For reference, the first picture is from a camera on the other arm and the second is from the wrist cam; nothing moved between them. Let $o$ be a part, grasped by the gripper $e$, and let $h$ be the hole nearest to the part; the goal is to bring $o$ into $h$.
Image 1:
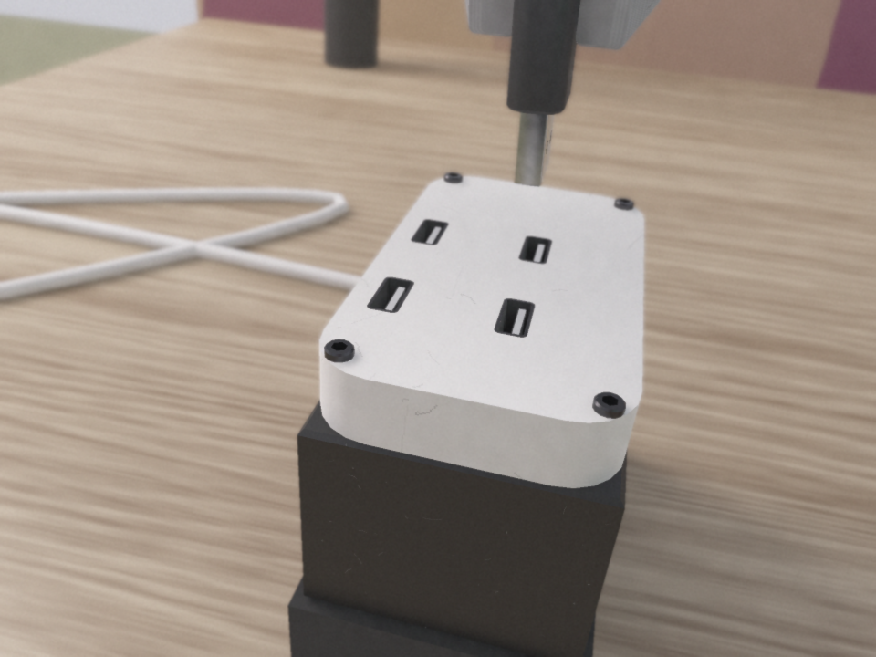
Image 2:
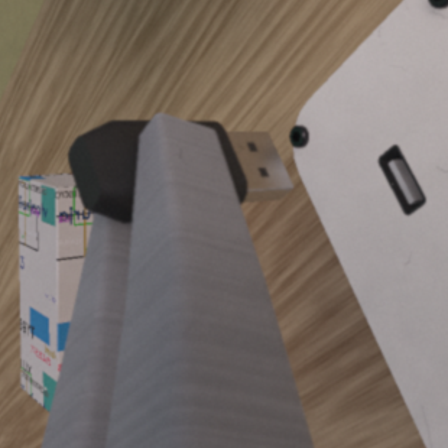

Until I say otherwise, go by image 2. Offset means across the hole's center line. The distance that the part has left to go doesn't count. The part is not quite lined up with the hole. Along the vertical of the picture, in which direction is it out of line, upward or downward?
Upward

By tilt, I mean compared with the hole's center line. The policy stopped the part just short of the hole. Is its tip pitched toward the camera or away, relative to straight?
Its tip is pitched away from the camera.

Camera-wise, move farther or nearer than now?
Nearer

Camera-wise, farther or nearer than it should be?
Farther

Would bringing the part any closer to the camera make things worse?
No
